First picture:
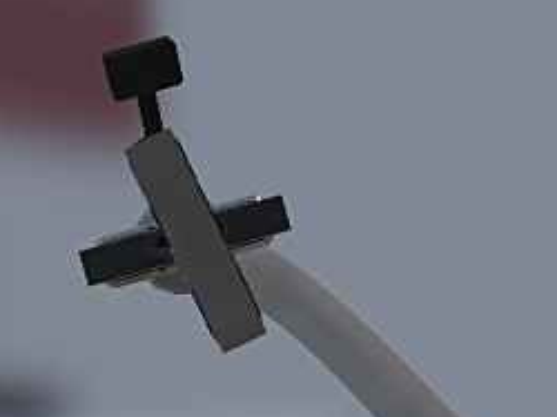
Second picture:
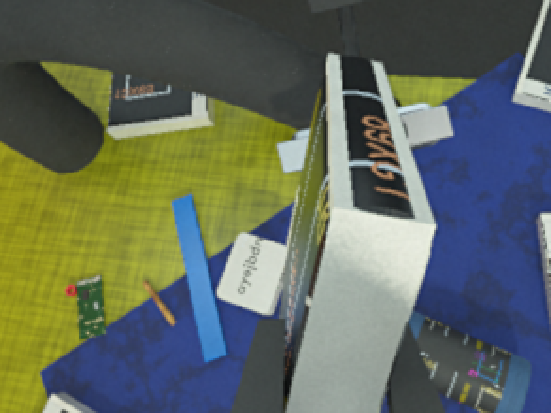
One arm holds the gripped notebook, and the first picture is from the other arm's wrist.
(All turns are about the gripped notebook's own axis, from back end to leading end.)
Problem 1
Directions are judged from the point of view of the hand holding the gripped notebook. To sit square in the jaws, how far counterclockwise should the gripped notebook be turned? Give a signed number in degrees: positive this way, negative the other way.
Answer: 11

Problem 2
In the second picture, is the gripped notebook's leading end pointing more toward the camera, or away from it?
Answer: Away

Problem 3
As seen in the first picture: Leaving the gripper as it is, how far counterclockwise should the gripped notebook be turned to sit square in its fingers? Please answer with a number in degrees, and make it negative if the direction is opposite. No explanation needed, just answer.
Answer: -11

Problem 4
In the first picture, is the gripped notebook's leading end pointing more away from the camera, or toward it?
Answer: Toward
